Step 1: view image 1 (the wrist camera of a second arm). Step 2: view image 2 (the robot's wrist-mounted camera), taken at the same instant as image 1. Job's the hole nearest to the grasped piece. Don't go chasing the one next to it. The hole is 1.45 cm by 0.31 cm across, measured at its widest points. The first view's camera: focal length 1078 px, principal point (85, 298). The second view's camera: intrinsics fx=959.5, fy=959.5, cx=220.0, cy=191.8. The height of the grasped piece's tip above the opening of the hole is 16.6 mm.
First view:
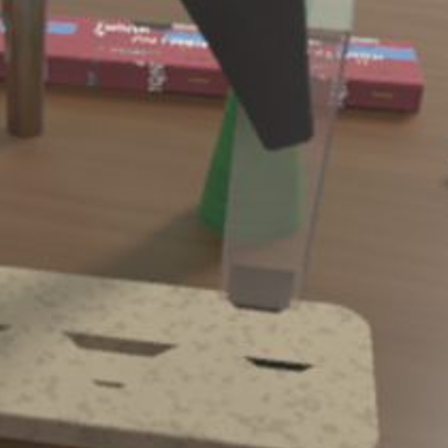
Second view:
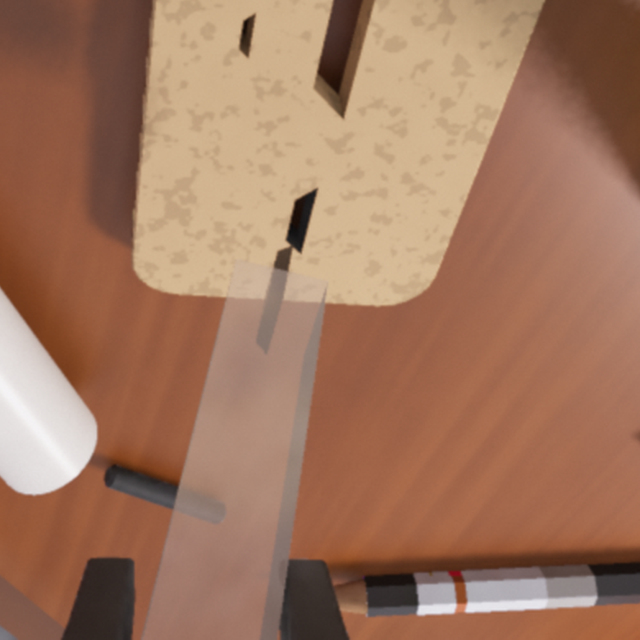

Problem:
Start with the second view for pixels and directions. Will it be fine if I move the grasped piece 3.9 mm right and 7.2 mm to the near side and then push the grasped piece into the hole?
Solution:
Not yet. That move goes the wrong way. Tilt the grasped piece's back end 12° right and 3° to the far side, pivoting on its tip. Shift the grasped piece 3.9 mm right and 7.2 mm to the far side. Then slide it straight in.
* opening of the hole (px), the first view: (278, 365)
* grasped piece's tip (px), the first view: (257, 307)
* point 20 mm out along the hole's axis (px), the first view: (292, 280)
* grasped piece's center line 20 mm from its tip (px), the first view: (268, 228)
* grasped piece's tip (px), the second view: (278, 271)
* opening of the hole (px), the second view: (299, 221)
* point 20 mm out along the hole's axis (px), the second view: (313, 322)
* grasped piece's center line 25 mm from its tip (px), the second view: (248, 422)
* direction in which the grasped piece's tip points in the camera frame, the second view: [0.18, -0.64, 0.75]
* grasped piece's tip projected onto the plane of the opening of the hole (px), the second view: (269, 189)
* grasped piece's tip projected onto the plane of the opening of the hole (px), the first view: (247, 378)
